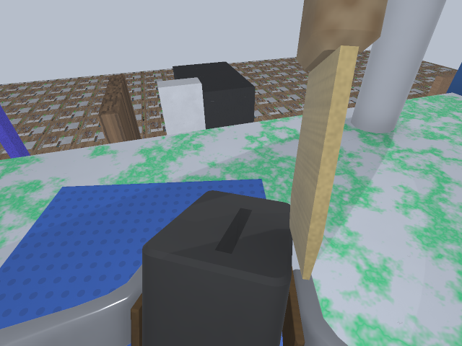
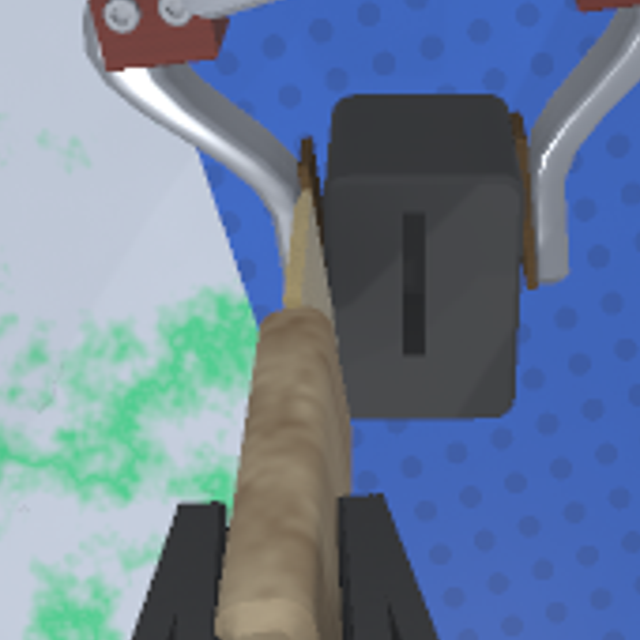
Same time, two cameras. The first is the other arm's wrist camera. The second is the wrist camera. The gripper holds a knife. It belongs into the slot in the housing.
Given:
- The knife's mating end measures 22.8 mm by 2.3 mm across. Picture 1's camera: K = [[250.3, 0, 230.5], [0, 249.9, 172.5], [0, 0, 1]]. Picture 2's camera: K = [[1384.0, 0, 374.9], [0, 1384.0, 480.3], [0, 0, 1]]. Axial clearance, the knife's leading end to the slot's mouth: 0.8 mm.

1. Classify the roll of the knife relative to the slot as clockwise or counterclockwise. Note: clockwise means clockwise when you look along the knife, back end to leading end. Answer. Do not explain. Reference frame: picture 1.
counterclockwise
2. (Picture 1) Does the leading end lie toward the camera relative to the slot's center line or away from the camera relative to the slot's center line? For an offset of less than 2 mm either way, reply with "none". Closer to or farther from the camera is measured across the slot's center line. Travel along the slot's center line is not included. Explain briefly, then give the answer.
Picture 1: leading end at [297, 247], slot at [236, 226]
Picture 2: leading end at [318, 254], slot at [414, 286]
Let g be the gap along the axis, d the offset away from picture 1's camera, and s the offset to the right in picture 1
s ≈ 13.9 mm
In picture 1 it looks -2.9 mm out along the axis: 0.9 g + 0.44 d - 0.05 s = -2.9
In picture 2 it looks -5.2 mm out along the axis: 0.45 g + 0.89 d + 0.03 s = -5.2
Solving: g = 0.8 mm, d = -6.7 mm
Final answer: toward
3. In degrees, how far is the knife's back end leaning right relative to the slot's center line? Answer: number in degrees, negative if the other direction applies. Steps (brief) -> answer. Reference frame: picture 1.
Leading end at [297, 247]
30 mm back along its center line: [321, 98]
If it were straight, that would be at [323, 98]
The difference has a component of 1.3 px left
At about 5.82 px/mm, that's 1.3 / 5.82 = 0.2 mm
Its back end leans asin(0.2 / 30) = 0° that way
Final answer: 0
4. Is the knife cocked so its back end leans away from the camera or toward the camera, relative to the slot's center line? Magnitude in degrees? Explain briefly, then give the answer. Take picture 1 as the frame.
If it were straight, the knife would be seen about 62° from end-on
It's seen about 62° from end-on
Its back end leans 62 - 62 = 0°
Final answer: 0 degrees
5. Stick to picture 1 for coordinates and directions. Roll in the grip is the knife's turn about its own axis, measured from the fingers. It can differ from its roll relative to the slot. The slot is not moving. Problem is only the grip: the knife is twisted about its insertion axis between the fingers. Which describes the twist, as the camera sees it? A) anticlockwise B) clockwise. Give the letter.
A
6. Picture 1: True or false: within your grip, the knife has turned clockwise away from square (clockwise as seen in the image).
False
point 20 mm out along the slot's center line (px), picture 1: [245, 145]
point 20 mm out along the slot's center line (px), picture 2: [415, 351]
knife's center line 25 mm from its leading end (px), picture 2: [311, 336]
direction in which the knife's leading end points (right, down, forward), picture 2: [0.00, -0.57, 0.82]
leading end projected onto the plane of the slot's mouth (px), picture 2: [318, 251]
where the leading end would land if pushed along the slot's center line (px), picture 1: [296, 251]
